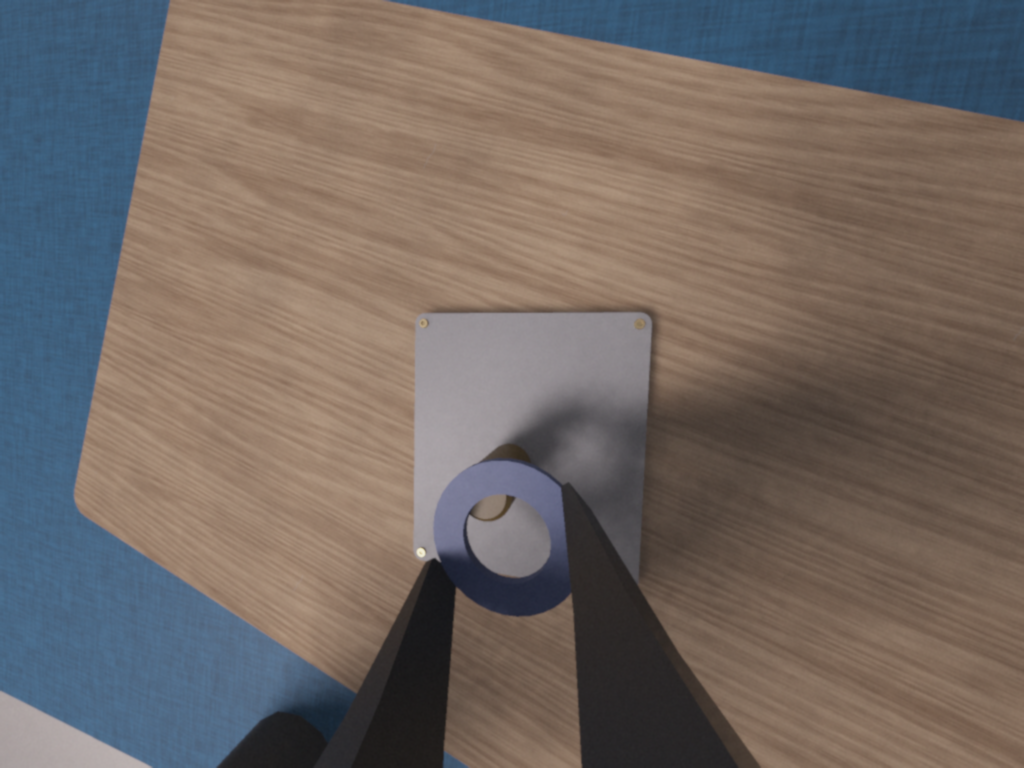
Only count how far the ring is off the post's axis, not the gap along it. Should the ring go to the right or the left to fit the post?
It should go to the left.
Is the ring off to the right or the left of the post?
It's off to the right.
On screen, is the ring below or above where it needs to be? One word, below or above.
below
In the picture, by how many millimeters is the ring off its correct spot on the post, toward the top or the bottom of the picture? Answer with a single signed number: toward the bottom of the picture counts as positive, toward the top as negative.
+13.3 mm
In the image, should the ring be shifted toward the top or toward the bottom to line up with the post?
Toward the top
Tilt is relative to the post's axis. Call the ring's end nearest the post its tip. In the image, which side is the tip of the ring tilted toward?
Right
